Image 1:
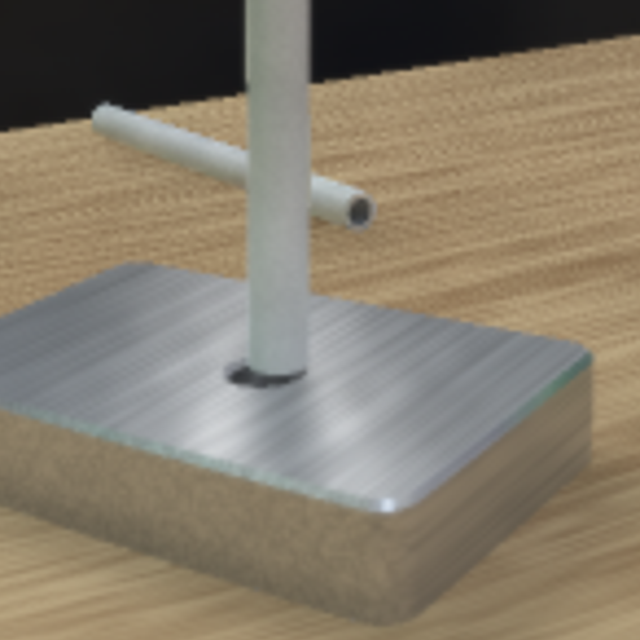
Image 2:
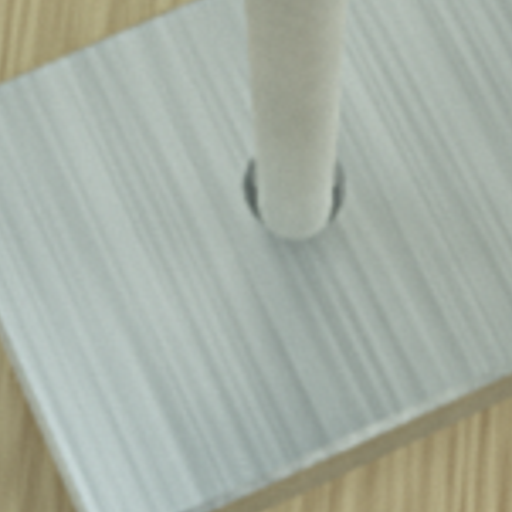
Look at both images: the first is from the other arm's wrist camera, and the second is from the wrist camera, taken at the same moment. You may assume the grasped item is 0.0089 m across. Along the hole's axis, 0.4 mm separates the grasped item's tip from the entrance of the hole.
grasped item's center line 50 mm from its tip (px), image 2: [295, 46]
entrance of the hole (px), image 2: [294, 185]
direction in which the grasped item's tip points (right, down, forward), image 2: [0.01, 0.18, 0.98]
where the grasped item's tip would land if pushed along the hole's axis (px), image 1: [278, 366]
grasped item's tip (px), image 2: [294, 203]
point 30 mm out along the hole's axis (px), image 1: [253, 170]
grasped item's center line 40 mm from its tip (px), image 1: [278, 91]
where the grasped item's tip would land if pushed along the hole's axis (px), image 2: [294, 205]
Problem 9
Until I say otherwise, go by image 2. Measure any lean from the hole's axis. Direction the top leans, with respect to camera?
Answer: Toward the camera.
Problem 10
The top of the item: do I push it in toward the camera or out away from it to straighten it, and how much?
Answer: Out away from the camera, 3 degrees
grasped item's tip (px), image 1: [278, 364]
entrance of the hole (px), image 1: [264, 370]
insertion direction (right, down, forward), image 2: [0.01, 0.23, 0.97]
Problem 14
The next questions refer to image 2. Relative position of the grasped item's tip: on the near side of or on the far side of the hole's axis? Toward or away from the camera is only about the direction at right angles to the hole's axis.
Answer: near side
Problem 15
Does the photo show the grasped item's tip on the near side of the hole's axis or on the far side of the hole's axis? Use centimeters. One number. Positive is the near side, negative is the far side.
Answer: 0.25
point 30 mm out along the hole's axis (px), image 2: [294, 84]
